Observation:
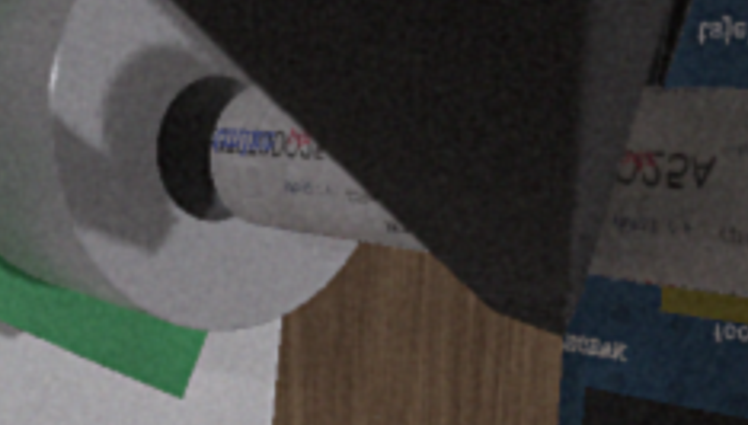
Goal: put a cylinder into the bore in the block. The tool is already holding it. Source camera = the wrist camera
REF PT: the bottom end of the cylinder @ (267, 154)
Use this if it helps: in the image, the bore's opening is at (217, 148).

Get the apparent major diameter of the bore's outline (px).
147 px

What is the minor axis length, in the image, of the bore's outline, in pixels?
116 px

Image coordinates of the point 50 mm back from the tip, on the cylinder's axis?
(480, 171)

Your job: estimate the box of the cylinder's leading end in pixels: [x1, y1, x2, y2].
[211, 84, 319, 225]

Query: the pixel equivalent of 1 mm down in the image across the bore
5.2

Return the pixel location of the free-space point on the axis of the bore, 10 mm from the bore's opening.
(248, 151)

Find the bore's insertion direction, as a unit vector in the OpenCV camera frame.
[-0.81, -0.06, 0.59]

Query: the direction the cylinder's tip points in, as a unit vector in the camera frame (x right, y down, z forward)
[-0.81, -0.06, 0.59]

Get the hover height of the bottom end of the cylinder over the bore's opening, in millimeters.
15 mm

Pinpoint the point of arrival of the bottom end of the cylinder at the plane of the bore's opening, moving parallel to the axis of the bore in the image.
(220, 151)
